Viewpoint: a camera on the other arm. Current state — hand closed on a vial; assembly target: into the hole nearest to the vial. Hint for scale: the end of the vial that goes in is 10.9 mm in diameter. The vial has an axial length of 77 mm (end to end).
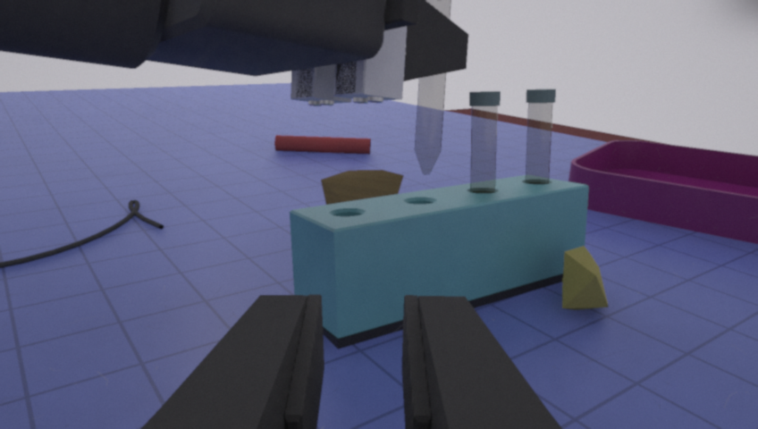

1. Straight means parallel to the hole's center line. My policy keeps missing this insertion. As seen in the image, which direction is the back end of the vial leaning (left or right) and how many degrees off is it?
Right, 4 degrees

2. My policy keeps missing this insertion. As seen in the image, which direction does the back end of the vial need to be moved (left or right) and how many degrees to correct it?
Left, 4 degrees

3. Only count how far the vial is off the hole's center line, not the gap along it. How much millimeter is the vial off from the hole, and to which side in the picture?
2.4 mm to the right

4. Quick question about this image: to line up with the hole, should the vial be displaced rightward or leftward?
It should be displaced leftward.

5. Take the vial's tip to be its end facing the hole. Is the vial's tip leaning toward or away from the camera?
It's leaning toward the camera.
